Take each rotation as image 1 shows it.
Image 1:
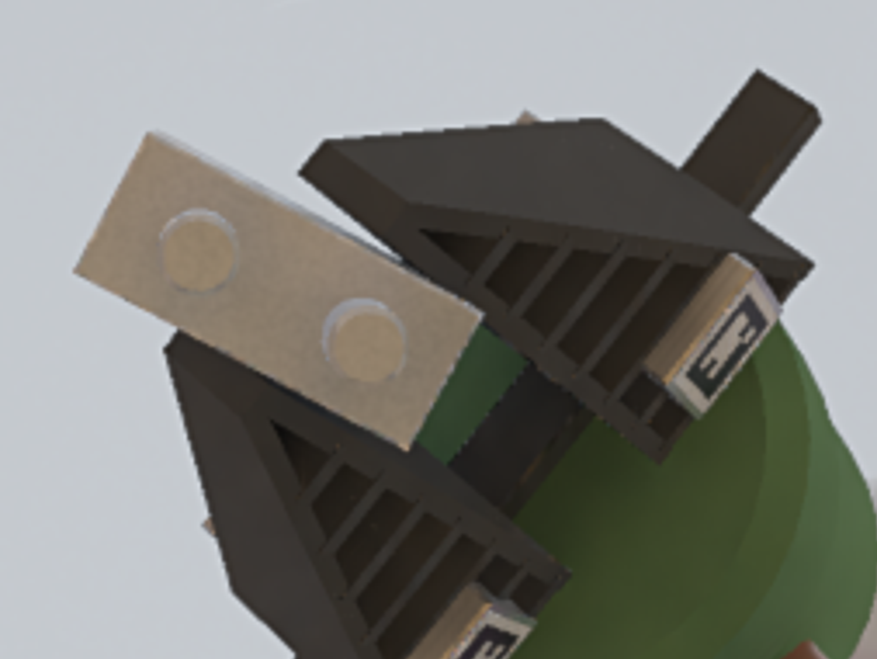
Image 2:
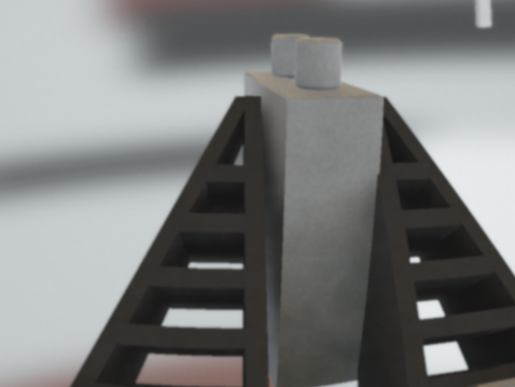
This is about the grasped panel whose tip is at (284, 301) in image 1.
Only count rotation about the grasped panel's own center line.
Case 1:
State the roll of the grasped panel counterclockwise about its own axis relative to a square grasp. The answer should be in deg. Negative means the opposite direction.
+9
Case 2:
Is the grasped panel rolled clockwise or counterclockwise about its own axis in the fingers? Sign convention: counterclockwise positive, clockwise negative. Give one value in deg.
+9
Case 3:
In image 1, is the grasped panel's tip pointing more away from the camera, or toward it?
Toward
